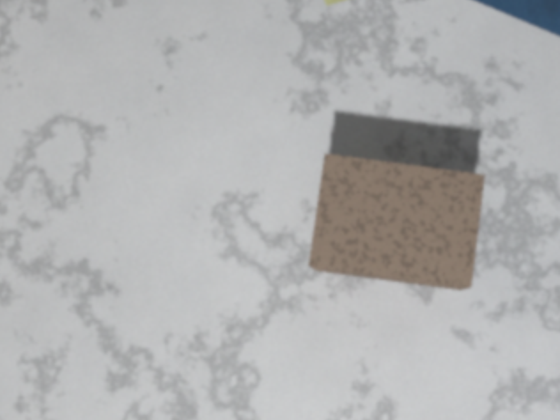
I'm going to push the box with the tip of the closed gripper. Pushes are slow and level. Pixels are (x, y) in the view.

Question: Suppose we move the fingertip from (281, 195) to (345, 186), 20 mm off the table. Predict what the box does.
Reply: It slides, and turns clockwise by about 15° (seen from above).
